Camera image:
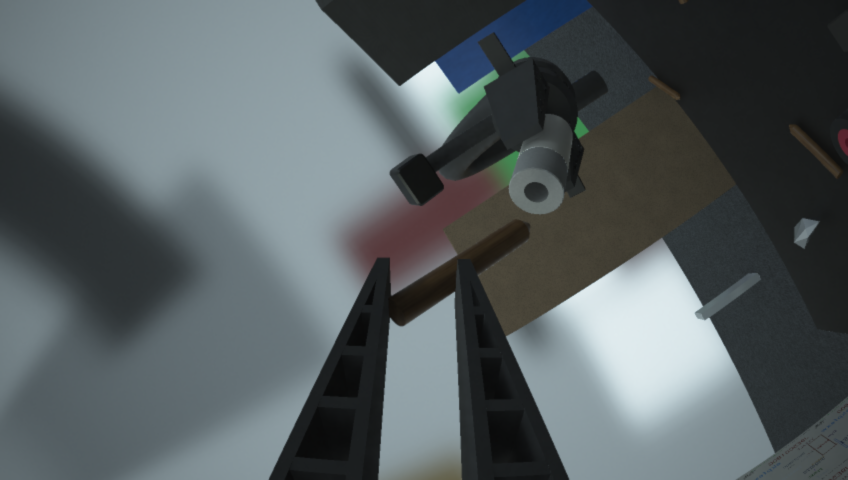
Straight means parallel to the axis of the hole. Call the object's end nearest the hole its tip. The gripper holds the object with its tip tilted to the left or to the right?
The tip is tilted to the right.
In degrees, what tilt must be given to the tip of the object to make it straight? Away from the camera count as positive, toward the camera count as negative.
-3°
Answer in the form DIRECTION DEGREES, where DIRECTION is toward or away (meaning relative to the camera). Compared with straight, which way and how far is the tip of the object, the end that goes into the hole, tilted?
away 3
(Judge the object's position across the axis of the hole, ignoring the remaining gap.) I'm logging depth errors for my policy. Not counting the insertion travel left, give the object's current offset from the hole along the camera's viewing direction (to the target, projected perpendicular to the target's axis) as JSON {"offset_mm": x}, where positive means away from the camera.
{"offset_mm": 2.1}
